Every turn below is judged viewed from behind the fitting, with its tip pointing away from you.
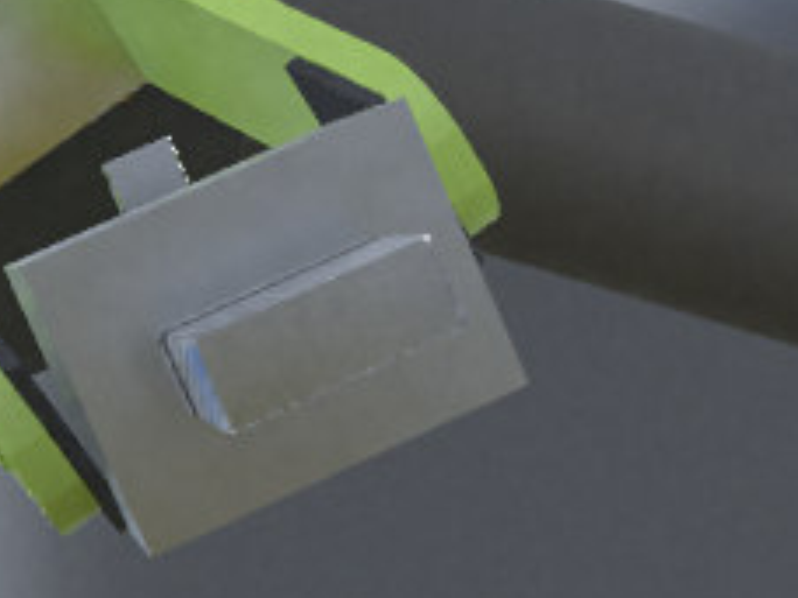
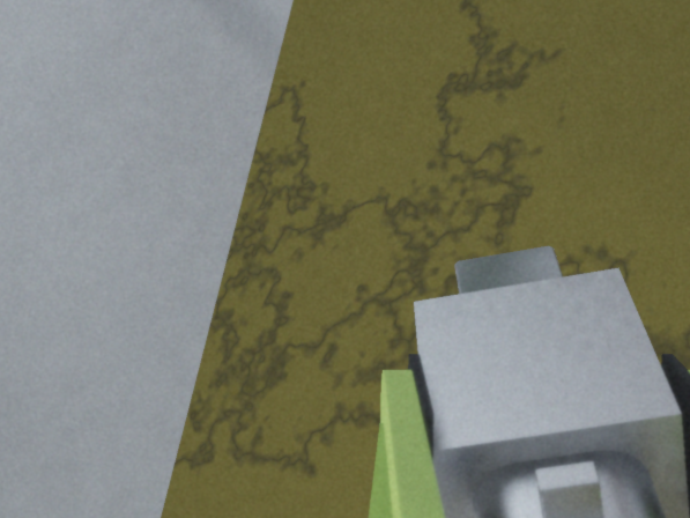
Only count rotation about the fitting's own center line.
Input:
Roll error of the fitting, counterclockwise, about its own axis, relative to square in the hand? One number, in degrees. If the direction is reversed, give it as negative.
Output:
12
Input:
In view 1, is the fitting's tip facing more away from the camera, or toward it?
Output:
Toward
